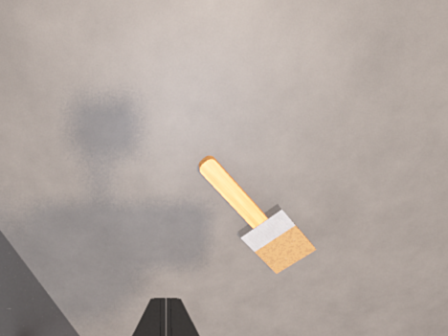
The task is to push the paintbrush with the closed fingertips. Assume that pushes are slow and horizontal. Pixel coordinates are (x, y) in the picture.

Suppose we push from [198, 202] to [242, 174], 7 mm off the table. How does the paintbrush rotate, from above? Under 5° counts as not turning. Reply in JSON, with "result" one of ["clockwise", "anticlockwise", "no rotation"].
{"result": "clockwise"}
